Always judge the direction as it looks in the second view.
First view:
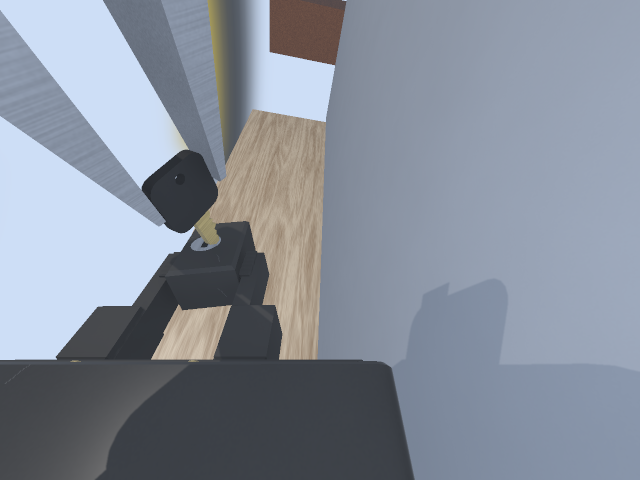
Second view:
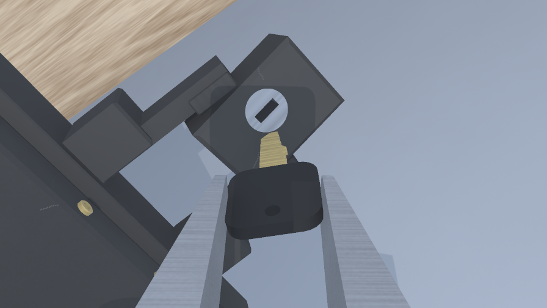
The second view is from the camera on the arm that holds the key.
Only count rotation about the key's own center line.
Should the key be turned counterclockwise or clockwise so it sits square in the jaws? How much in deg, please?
clockwise, 11.2°
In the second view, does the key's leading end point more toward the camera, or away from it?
away
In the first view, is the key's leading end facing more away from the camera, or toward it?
away
